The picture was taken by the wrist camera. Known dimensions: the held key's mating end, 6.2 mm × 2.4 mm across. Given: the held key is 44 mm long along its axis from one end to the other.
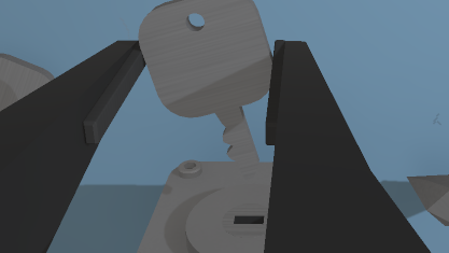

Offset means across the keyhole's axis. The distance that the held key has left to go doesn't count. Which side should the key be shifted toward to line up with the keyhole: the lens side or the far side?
the lens side
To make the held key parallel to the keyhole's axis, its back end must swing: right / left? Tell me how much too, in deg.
16° right
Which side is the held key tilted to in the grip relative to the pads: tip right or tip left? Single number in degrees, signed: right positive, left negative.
16
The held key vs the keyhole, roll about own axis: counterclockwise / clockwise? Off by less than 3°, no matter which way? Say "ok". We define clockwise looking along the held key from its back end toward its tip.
ok
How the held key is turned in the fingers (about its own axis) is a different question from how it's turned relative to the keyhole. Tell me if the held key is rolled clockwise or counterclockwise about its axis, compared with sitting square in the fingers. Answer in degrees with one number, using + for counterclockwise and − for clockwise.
0
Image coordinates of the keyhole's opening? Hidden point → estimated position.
(248, 220)
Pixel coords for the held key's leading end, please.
(249, 176)
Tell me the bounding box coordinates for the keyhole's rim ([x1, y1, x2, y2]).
[233, 215, 264, 224]
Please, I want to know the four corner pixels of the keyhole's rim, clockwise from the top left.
(234, 215), (264, 216), (263, 224), (233, 224)
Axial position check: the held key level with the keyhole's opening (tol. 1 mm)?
No
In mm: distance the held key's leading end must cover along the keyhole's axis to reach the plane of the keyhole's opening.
9.8 mm
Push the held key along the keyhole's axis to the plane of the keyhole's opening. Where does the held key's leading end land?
(250, 214)
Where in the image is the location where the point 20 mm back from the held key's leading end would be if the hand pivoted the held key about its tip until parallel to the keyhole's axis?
(248, 95)
